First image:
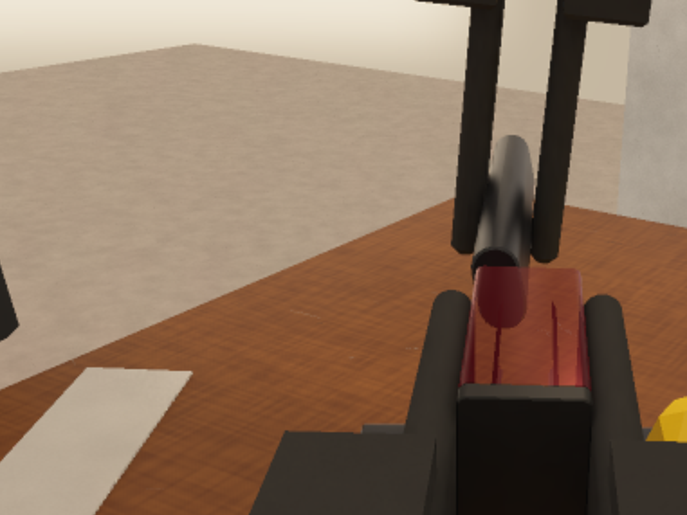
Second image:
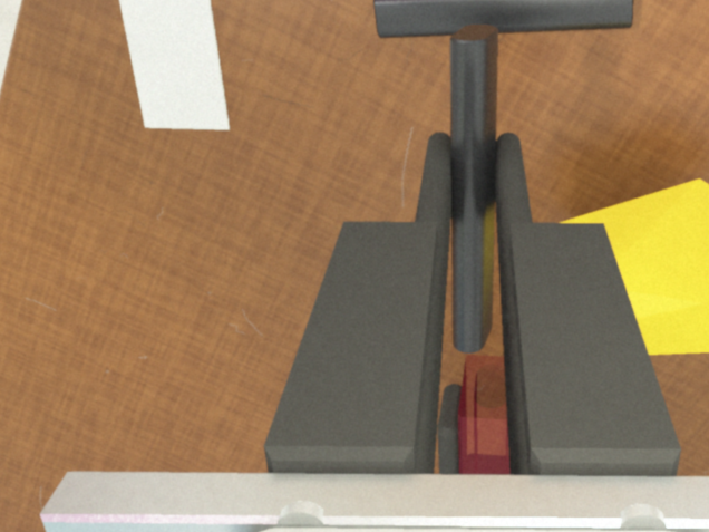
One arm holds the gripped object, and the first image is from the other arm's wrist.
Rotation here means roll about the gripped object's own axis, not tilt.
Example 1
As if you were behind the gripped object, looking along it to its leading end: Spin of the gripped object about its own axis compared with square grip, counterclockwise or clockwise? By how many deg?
Clockwise, 16°
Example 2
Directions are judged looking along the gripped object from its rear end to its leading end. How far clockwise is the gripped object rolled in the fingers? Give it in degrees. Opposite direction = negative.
+16
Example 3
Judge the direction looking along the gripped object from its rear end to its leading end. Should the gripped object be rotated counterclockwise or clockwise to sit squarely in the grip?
Counterclockwise
